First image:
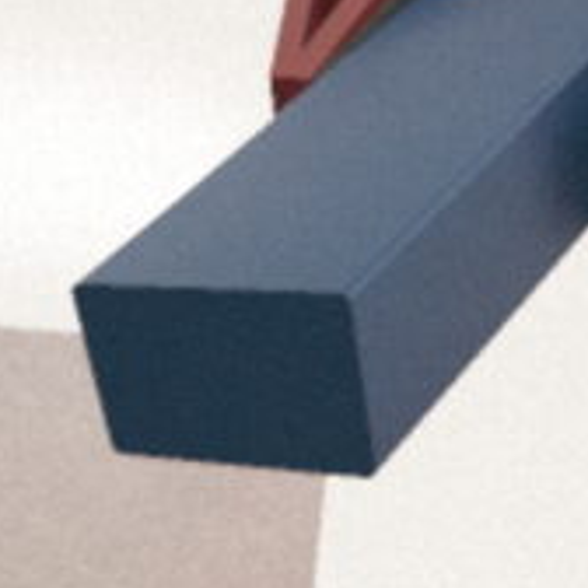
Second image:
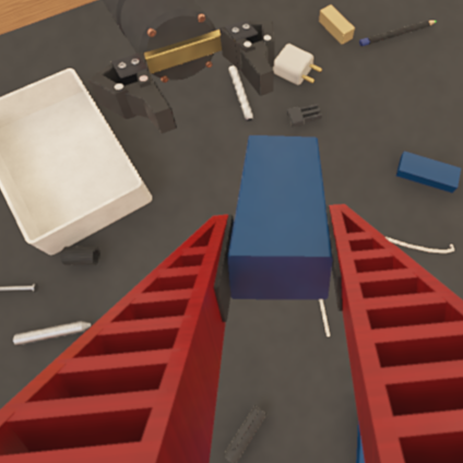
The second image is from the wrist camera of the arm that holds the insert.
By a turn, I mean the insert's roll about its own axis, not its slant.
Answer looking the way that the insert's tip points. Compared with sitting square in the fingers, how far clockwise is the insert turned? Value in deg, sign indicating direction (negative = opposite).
7
